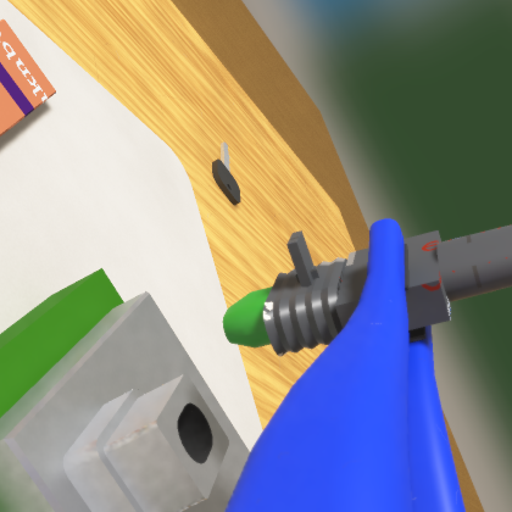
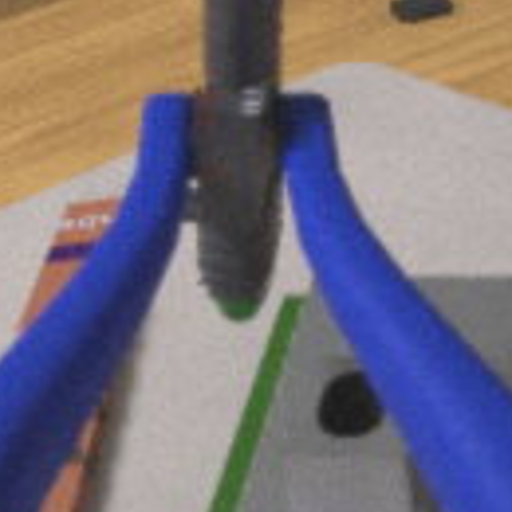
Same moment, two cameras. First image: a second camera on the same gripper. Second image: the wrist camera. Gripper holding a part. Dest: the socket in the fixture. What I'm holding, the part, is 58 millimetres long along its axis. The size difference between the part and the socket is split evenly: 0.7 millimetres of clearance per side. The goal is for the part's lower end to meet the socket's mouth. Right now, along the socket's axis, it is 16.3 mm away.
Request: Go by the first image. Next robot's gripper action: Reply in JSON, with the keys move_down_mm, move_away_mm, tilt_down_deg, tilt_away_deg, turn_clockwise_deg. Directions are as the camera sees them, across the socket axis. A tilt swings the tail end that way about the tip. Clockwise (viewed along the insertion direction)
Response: {"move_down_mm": 15.3, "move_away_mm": 1.5, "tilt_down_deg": -13, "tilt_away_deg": 1, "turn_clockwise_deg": 5}
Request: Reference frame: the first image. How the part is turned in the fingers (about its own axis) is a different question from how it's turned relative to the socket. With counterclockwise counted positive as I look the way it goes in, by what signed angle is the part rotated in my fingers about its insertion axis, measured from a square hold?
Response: -9°
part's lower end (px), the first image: (231,325)
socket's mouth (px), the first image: (195,432)
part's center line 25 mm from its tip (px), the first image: (355,294)
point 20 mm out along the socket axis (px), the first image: (285,387)
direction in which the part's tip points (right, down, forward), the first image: [-0.96, 0.25, 0.13]
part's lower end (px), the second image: (241,302)
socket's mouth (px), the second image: (352,403)
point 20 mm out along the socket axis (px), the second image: (332,292)
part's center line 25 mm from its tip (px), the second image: (241,167)
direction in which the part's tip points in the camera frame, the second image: [0.00, 0.88, 0.47]
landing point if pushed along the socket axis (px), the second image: (259,389)
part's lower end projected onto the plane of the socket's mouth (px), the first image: (158,362)
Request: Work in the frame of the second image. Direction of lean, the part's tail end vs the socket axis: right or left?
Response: right
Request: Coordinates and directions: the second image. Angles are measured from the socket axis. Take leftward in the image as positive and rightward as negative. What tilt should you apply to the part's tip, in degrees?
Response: -10°
